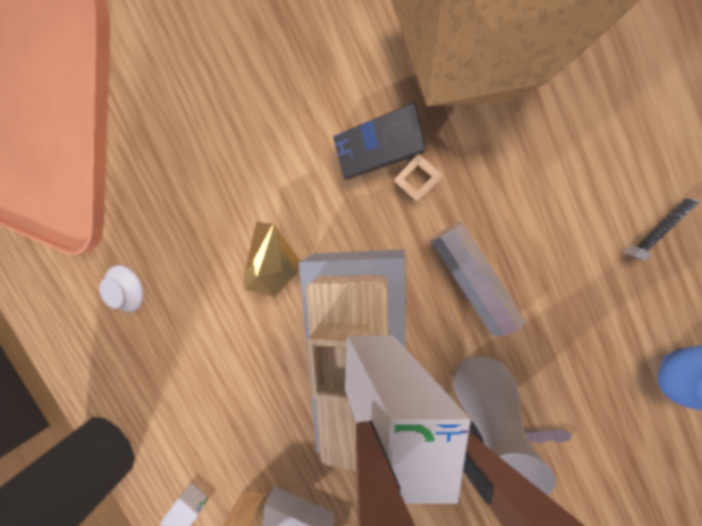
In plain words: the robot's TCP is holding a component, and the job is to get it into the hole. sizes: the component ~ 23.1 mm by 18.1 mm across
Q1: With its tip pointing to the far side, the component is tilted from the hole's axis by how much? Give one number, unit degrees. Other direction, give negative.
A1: 9
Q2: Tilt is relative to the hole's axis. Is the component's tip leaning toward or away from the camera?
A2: It's leaning away from the camera.
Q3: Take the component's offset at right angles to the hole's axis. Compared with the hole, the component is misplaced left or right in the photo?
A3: Right
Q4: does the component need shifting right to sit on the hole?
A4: no
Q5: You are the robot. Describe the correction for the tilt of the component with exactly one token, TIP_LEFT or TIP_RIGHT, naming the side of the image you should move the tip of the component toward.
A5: TIP_RIGHT
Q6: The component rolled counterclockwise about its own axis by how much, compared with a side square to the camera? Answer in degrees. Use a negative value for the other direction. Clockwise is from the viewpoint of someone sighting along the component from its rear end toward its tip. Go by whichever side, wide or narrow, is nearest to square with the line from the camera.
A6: -30
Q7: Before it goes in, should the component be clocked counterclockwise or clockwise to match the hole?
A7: counterclockwise
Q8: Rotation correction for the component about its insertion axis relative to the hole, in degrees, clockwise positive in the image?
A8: -5
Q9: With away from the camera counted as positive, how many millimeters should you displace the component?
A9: 13.4 mm
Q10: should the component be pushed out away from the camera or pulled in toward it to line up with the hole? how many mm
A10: pushed out away from the camera, 13.4 mm
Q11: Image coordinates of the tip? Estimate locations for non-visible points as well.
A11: (368, 362)
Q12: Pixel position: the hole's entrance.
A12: (336, 372)
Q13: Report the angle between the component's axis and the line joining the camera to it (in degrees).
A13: 29
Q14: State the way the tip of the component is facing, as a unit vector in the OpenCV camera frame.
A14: [0.00, -0.22, 0.97]
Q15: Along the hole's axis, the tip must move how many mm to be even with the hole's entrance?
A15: 6.0 mm
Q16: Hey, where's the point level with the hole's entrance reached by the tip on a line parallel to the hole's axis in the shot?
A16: (370, 355)
